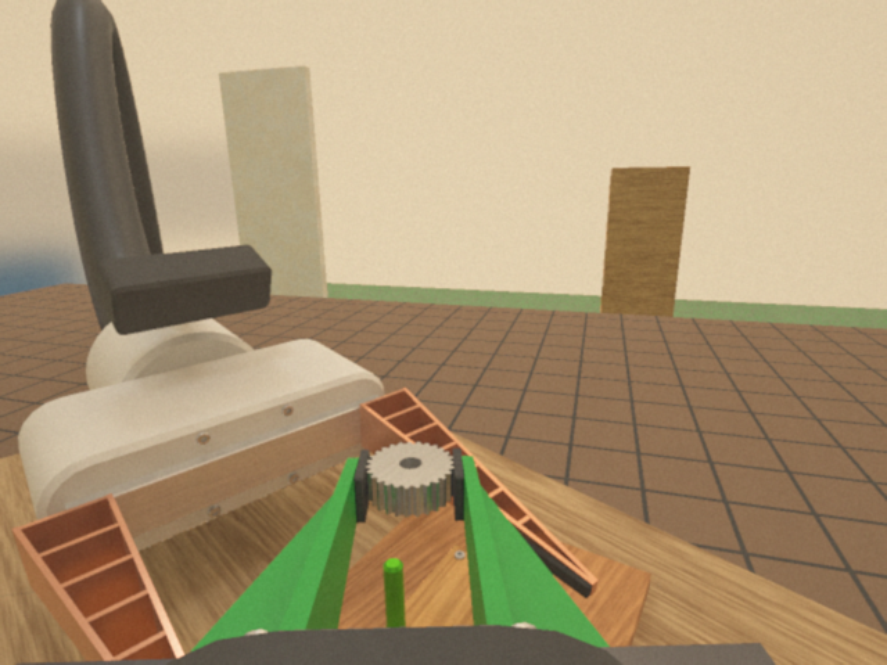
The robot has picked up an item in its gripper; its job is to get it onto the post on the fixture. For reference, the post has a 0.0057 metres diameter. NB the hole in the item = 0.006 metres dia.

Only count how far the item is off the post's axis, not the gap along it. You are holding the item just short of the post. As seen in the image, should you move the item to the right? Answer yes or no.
No

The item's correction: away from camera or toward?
Away from the camera.

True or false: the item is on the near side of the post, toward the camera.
True
